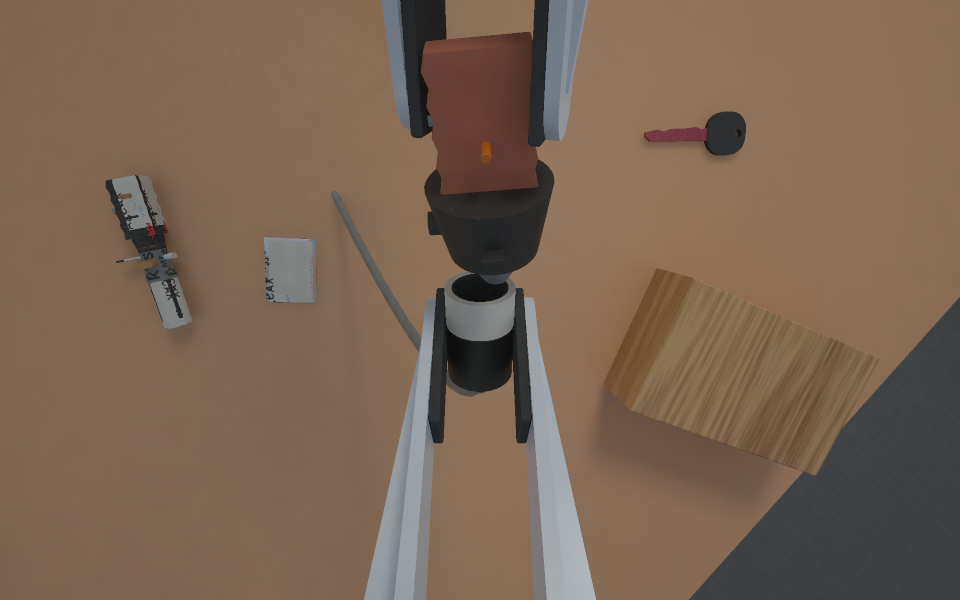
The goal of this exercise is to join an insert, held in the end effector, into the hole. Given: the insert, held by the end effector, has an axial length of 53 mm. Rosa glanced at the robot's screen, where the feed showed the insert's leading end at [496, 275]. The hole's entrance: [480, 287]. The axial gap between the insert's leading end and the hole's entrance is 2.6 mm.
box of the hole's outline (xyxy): [453, 274, 506, 300]
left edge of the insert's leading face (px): [482, 275]
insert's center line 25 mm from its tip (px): [489, 185]
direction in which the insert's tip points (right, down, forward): [0.08, 0.72, 0.69]
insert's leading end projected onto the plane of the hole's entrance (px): [495, 284]
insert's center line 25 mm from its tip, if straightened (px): [498, 174]
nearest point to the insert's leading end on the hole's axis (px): [480, 277]
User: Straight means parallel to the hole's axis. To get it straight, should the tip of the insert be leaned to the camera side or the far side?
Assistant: Lean it 13° to the camera side.
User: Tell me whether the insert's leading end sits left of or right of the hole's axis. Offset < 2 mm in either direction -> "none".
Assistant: right
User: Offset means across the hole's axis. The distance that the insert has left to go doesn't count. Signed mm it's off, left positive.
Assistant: -3.9 mm
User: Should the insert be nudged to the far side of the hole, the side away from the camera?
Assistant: No
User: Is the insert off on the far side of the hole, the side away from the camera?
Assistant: Yes
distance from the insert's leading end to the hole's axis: 4.1 mm
